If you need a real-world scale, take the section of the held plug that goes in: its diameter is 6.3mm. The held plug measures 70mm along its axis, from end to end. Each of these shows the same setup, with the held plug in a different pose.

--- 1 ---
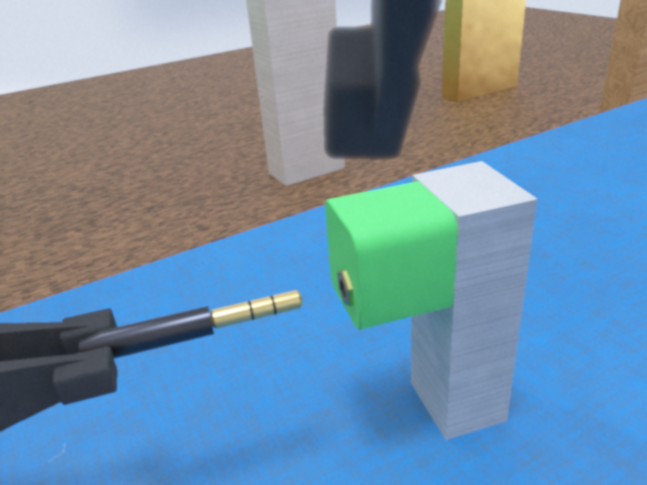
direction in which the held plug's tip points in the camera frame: [0.95, -0.21, 0.21]

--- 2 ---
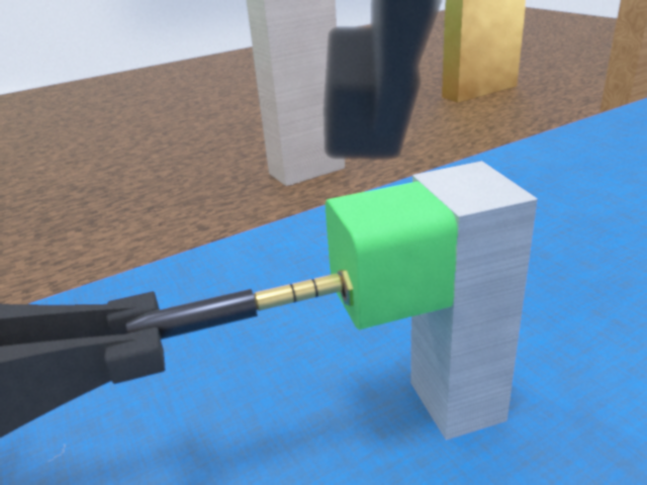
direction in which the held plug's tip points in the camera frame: [0.95, -0.21, 0.21]

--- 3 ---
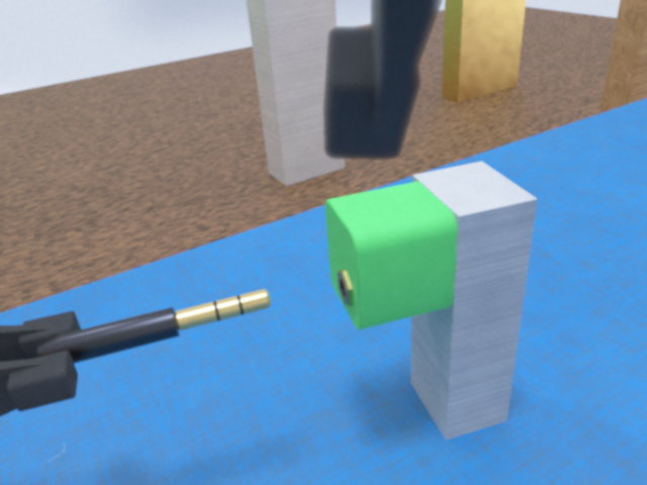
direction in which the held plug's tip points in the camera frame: [0.95, -0.23, 0.19]
